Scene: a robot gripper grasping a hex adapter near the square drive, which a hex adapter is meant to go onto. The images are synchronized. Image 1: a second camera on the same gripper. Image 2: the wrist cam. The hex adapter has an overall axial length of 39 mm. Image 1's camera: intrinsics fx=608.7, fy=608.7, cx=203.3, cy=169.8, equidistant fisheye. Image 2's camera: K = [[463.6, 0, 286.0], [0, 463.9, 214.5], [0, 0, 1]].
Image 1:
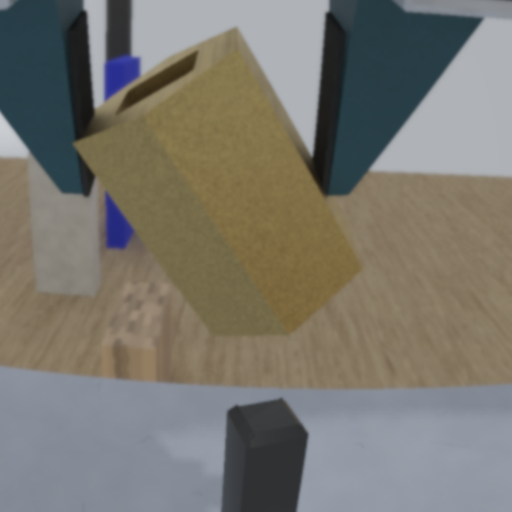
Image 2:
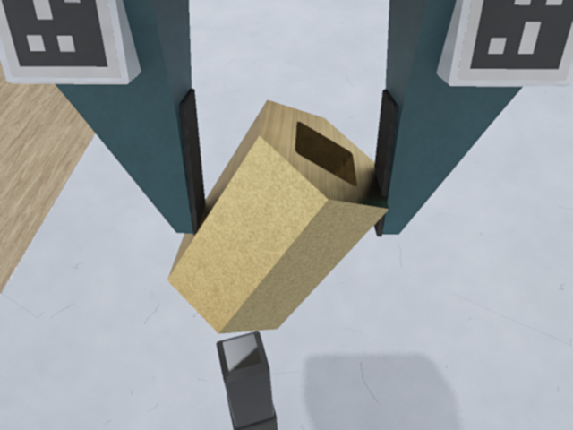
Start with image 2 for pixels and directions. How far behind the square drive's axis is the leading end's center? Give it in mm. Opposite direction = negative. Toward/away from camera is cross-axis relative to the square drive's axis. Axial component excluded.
+1.8
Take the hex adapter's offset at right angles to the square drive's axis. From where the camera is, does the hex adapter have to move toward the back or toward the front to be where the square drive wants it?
front
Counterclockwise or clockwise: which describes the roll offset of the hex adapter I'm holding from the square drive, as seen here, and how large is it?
Clockwise, 22°.
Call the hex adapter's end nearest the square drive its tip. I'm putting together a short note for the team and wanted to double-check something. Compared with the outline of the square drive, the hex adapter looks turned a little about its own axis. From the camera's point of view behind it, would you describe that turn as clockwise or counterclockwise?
Clockwise
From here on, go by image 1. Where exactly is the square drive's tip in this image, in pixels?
(267, 415)
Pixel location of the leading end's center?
(283, 278)
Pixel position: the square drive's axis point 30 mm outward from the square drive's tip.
(279, 274)
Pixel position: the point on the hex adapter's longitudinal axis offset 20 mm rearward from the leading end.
(224, 184)
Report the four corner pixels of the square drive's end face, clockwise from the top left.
(233, 404), (282, 395), (303, 425), (251, 436)
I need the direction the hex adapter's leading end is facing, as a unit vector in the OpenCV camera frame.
[0.51, 0.79, 0.33]
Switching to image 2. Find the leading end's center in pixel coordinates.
(228, 281)
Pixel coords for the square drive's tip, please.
(241, 352)
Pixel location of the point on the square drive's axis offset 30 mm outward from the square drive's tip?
(230, 287)
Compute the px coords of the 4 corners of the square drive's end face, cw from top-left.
(219, 340), (256, 330), (265, 364), (226, 375)
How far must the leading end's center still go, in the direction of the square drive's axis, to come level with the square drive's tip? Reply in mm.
30.0 mm
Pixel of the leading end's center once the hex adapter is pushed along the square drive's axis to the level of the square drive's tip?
(240, 346)
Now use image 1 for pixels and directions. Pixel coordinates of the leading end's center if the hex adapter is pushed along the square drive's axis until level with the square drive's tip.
(271, 420)
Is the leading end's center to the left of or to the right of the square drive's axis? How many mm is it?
0.7 mm right
